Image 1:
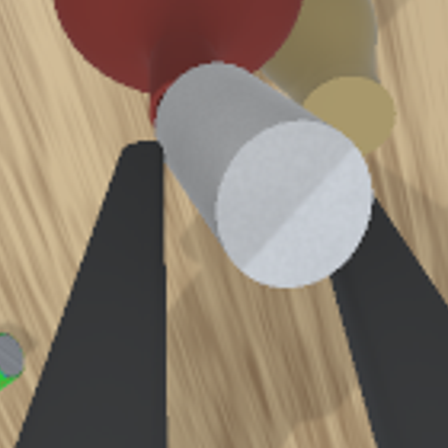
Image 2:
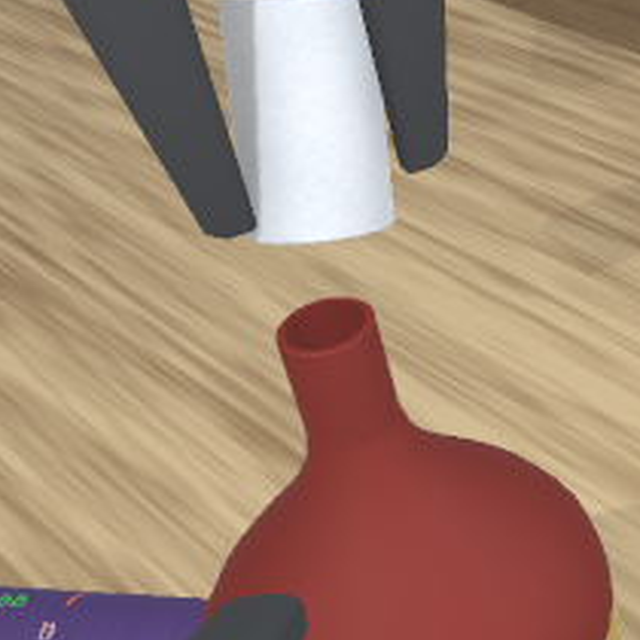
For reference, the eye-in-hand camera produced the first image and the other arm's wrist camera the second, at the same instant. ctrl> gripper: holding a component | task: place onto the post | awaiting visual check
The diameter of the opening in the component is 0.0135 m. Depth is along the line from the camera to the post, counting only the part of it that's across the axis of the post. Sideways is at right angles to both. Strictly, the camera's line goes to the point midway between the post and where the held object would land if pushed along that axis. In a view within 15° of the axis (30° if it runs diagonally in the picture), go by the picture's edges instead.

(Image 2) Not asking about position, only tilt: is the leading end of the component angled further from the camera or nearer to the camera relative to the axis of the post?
Nearer
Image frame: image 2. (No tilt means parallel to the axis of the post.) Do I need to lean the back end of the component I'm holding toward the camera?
Yes.
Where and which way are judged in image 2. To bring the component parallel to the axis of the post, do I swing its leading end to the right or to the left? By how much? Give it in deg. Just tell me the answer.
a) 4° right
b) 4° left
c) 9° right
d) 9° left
c
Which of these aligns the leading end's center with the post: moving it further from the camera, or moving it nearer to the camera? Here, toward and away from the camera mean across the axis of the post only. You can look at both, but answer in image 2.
Nearer
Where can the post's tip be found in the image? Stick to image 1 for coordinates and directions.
[186, 111]
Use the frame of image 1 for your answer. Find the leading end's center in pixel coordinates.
[214, 123]
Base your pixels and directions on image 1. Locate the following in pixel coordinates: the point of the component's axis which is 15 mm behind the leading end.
[249, 157]
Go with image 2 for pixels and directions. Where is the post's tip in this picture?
[325, 324]
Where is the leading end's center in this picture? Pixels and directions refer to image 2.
[321, 229]
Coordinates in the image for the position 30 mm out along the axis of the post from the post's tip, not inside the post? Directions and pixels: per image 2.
[264, 122]
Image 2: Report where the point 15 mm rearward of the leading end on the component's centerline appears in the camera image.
[308, 113]
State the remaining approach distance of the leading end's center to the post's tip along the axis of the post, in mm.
10.6 mm
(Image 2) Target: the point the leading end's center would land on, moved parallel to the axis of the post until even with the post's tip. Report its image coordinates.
[340, 295]
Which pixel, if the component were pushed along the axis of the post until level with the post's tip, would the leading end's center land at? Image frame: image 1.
[209, 84]
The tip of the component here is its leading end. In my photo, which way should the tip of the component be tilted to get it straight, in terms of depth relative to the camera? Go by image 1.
Toward the camera
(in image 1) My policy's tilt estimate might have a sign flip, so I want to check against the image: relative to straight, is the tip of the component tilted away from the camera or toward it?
The tip is tilted away from the camera.
